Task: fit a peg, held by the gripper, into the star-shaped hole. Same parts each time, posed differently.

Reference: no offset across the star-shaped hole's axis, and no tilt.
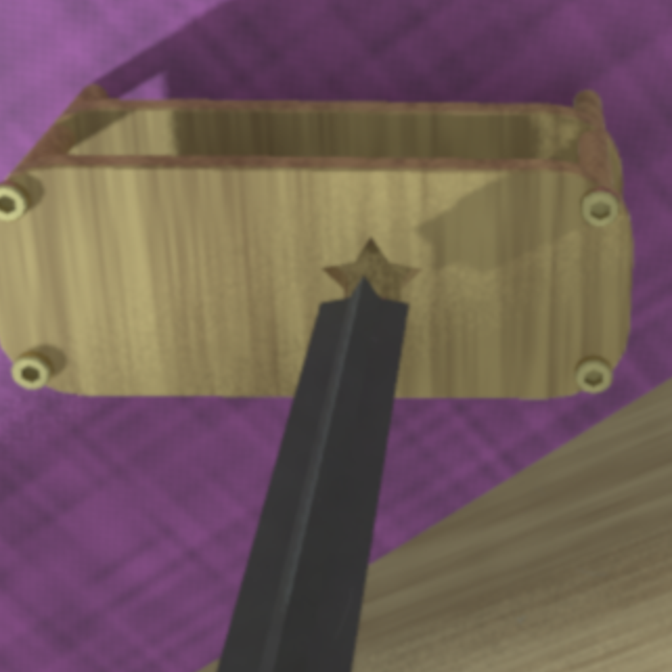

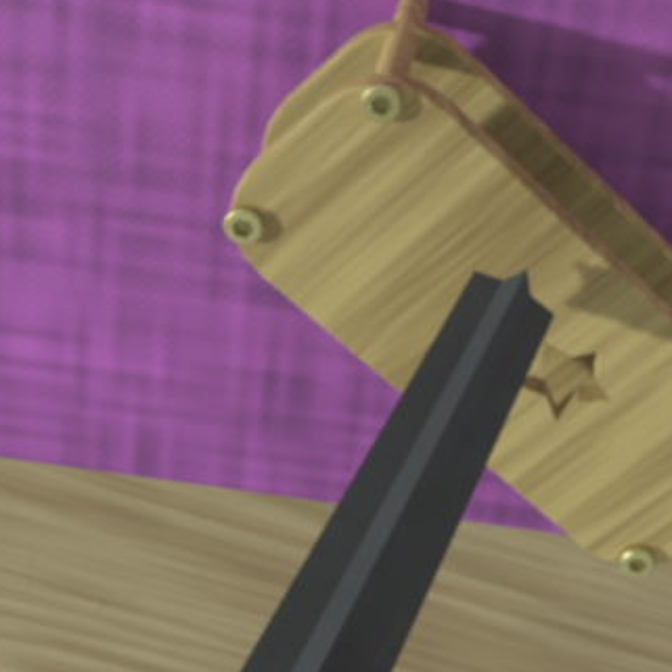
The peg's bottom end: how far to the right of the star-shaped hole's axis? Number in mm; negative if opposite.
-9
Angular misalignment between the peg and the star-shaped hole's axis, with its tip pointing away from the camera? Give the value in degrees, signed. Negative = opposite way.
-2
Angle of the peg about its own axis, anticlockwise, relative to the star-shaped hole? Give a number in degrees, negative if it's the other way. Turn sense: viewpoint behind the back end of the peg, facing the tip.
23
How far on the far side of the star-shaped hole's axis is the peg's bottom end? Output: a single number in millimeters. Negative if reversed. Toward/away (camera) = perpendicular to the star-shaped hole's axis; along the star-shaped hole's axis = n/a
-21
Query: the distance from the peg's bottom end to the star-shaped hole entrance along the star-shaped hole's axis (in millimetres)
9
